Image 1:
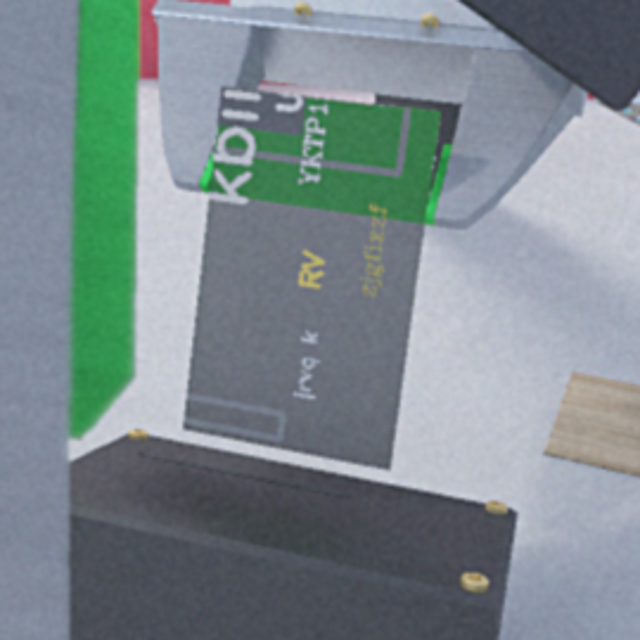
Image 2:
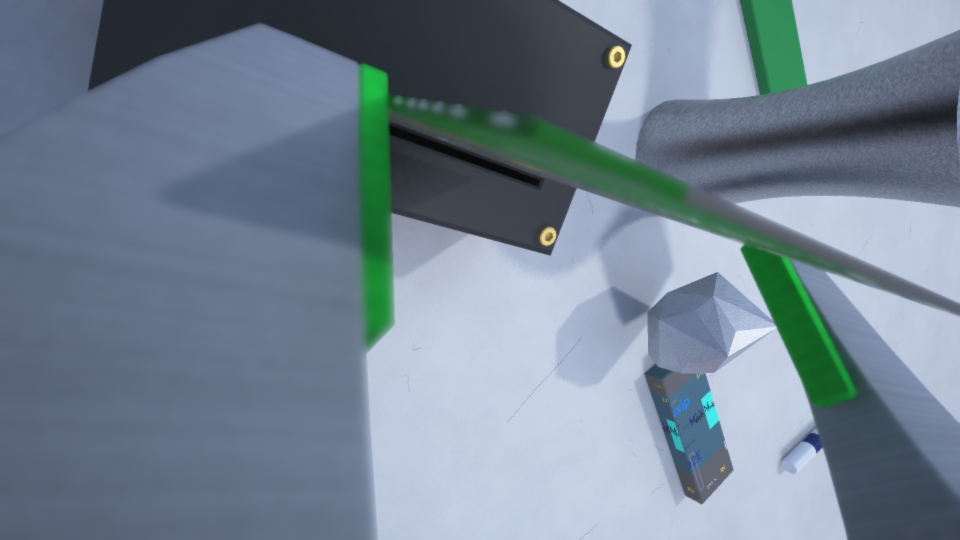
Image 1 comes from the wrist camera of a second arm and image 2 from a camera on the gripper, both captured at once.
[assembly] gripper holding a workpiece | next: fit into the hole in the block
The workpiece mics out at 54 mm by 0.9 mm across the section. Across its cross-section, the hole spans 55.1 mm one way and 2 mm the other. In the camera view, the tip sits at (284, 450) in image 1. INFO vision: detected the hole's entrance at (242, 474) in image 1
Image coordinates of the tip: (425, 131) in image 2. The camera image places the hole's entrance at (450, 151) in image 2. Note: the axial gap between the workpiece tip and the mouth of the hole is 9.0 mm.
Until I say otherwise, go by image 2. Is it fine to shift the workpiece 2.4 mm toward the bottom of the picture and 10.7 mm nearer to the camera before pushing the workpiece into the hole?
Not yet. That move goes the wrong way. Move the workpiece 2.4 mm toward the bottom of the picture and 10.7 mm further from the camera. Then slide it straight in.
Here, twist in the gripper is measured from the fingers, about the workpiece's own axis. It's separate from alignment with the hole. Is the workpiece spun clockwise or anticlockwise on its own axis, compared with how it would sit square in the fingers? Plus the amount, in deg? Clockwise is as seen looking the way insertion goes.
0 degrees
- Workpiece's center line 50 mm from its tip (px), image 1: (309, 249)
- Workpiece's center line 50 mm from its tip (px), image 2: (555, 171)
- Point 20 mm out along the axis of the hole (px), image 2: (486, 164)
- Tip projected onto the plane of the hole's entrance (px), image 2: (411, 127)
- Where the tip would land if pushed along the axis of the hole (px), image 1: (279, 485)
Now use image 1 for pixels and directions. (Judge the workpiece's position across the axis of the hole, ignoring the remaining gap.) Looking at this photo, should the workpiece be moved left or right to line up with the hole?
It should be moved left.
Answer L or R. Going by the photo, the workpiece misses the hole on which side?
R
